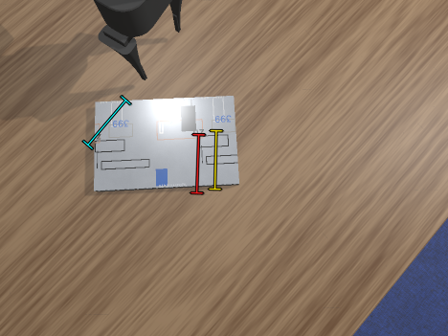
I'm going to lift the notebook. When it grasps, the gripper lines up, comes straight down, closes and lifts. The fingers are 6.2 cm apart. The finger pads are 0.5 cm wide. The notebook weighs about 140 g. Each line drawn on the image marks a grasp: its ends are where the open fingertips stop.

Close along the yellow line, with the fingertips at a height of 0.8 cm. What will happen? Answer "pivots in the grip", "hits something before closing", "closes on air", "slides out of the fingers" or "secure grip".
hits something before closing
